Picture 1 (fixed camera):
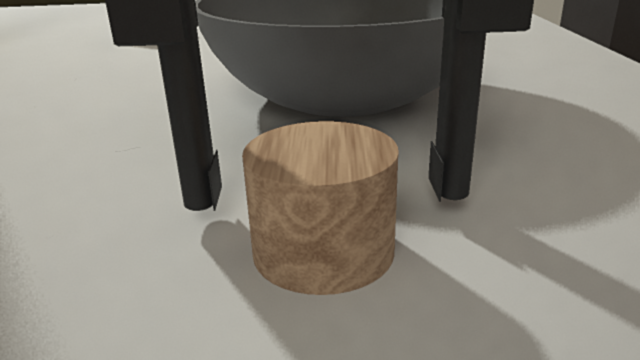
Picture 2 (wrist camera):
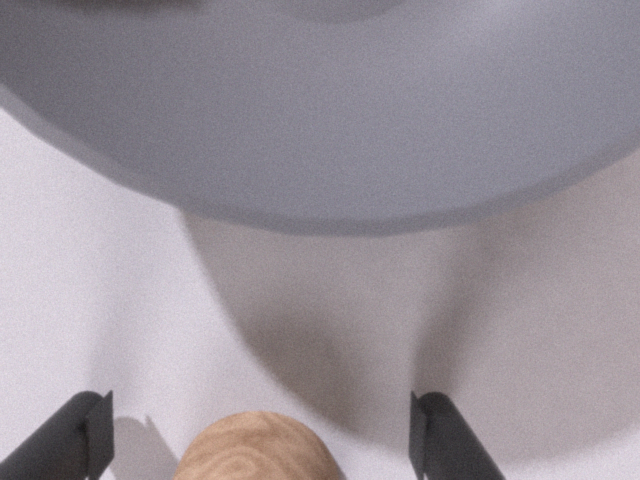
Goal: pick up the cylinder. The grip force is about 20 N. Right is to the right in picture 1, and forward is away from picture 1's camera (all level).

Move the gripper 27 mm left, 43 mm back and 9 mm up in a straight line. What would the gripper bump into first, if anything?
The cylinder
